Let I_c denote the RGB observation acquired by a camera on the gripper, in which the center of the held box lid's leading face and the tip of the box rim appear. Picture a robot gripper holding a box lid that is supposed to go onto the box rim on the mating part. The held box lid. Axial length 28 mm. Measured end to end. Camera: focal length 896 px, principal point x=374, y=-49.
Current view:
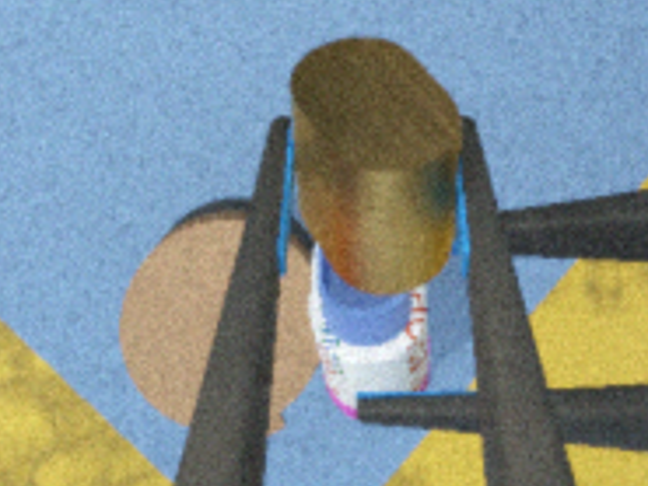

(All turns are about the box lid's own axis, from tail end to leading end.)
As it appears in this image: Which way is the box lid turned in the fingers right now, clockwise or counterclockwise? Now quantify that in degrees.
30° counterclockwise

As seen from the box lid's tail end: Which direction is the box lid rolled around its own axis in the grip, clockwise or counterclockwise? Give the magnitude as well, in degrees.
30° counterclockwise

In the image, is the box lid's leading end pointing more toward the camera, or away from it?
away

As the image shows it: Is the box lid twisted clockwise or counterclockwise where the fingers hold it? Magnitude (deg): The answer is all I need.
30° counterclockwise

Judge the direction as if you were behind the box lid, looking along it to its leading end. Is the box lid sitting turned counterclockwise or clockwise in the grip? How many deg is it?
30° counterclockwise
